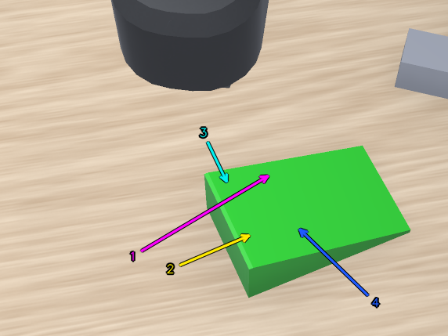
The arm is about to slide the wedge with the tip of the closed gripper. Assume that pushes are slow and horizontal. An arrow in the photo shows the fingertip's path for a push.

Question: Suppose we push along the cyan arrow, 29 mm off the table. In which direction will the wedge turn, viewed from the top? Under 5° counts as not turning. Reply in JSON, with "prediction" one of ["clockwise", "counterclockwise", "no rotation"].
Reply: {"prediction": "counterclockwise"}
